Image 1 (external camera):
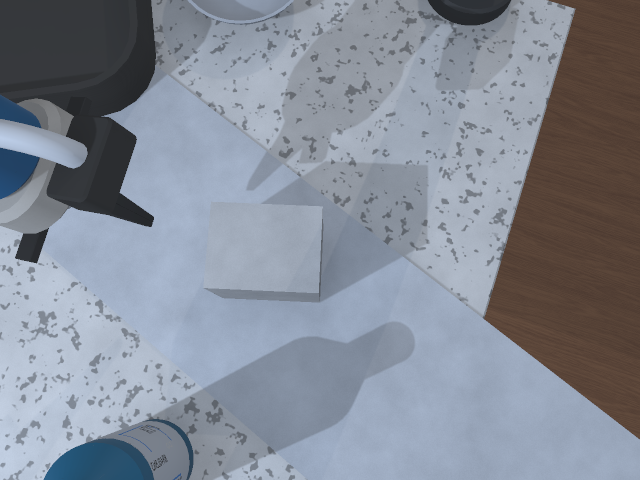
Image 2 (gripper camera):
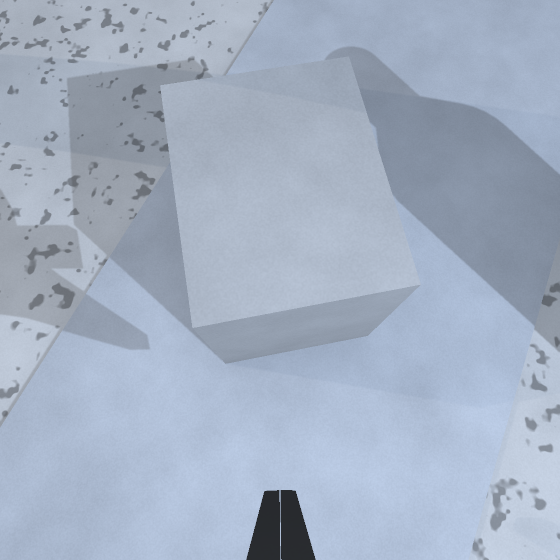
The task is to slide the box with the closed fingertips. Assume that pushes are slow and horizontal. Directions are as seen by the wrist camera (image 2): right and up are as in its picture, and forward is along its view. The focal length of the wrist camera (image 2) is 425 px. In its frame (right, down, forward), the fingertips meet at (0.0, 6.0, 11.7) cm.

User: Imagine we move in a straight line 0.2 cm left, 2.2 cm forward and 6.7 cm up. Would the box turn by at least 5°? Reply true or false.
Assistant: false

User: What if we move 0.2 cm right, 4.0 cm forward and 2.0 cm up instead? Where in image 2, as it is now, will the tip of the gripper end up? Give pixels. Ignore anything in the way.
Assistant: (284, 387)

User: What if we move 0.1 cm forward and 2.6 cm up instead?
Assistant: (280, 402)

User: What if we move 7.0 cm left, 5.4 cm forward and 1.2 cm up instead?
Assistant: (104, 399)

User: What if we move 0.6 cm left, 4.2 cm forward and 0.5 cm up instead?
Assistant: (262, 425)
